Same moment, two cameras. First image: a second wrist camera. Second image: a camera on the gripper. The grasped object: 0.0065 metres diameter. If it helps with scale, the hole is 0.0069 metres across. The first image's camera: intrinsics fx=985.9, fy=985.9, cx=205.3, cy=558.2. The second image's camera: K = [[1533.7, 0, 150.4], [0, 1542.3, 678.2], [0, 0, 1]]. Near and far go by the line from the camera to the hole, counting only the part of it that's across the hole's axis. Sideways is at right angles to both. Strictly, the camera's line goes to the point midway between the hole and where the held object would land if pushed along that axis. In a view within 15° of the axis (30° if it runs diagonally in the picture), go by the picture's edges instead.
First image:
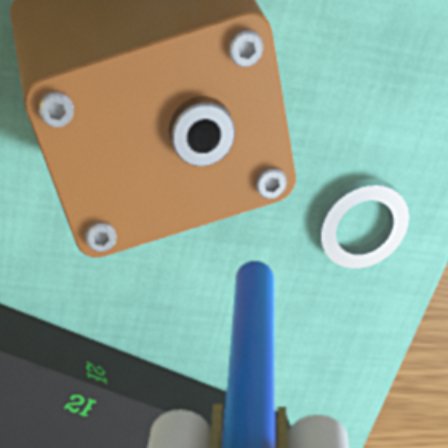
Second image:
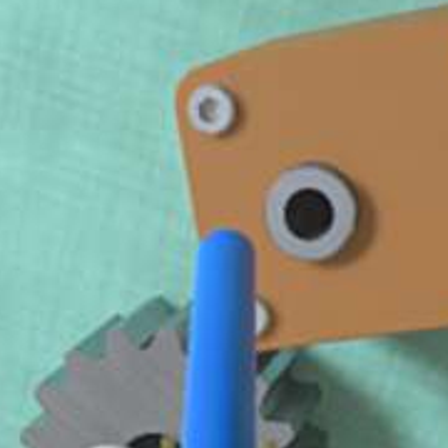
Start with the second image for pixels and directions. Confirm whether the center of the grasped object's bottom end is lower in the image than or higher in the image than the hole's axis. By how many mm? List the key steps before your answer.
Tip at x=226, y=258, hole at x=308, y=214
Gap along the axis ≈ 44.1 mm
Pushed straight in, it lands at x=310, y=188
Its miss has a component of 25.9 px up in the image
Scale that way ≈ 7.86 px/mm
Offset = 25.9 / 7.86 = 3.3 mm
Answer: 3.3 mm higher

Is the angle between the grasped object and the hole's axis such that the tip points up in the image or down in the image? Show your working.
Tip at x=226, y=258
30 mm back along its center line: x=221, y=390
If it were straight, that would be at x=143, y=326
The difference has a component of 62.1 px down in the image
At about 10.88 px/mm, that's 62.1 / 10.88 = 5.7 mm
Its back end leans asin(5.7 / 30) = 11° that way, so its tip points up in the image
Answer: Up

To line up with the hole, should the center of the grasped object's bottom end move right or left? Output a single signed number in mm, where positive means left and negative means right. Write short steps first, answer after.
Tip at x=226, y=258, hole at x=308, y=214
Gap along the axis ≈ 44.1 mm
Pushed straight in, it lands at x=310, y=188
Its miss has a component of 0.1 px right
Scale that way ≈ 7.46 px/mm
Offset = 0.1 / 7.46 = 0.0 mm
Answer: 0.0

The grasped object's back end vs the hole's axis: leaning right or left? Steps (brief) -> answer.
Tip at x=226, y=258
30 mm back along its center line: x=221, y=390
If it were straight, that would be at x=143, y=326
The difference has a component of 74.8 px right
At about 10.61 px/mm, that's 74.8 / 10.61 = 7.0 mm
Its back end leans asin(7.0 / 30) = 13° that way, so its tip points left
Answer: Right
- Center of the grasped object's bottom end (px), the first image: x=254, y=279
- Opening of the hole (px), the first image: x=203, y=136
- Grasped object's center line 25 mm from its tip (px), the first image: x=252, y=347
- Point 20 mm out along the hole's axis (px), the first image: x=225, y=188
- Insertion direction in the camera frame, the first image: [-0.19, -0.74, 0.65]
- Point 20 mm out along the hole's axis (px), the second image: x=275, y=244
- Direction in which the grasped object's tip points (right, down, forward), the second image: [0.05, -0.62, 0.78]
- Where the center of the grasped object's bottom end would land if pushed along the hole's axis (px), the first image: x=204, y=153
